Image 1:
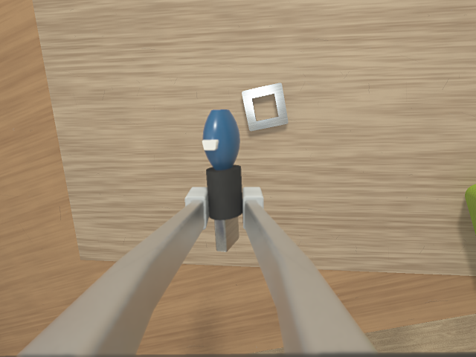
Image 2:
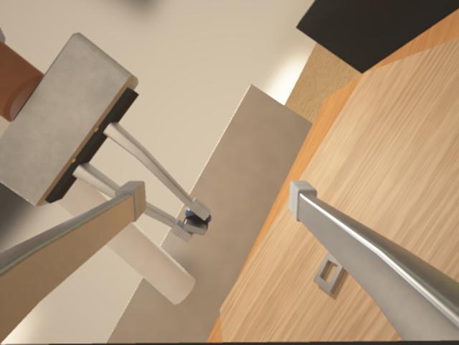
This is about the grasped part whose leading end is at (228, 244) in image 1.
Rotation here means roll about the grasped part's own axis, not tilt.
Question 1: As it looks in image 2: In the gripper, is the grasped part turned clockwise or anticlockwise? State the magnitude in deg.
20° anticlockwise
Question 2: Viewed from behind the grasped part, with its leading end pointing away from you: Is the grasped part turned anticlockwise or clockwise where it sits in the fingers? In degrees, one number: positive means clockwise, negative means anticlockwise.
20
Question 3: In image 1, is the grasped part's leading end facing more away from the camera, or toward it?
away
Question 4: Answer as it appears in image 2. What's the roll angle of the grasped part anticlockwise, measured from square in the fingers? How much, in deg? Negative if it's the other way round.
20
